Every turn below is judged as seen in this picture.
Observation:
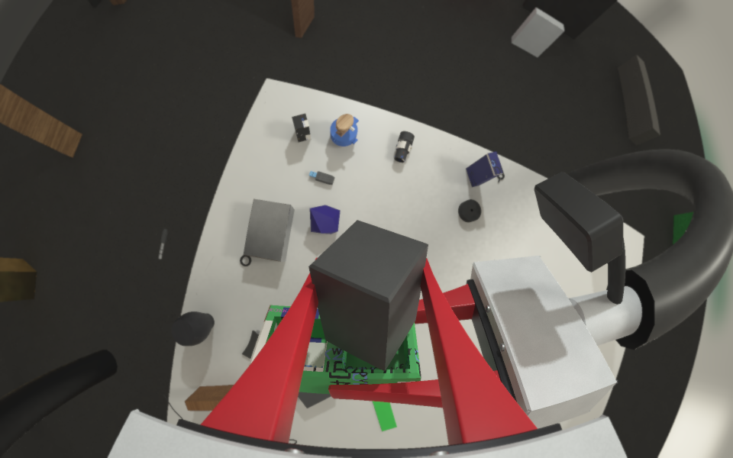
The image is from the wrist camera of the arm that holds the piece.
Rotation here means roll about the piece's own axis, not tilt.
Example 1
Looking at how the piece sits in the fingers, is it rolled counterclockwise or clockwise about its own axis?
Clockwise
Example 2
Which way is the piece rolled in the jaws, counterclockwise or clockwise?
Clockwise
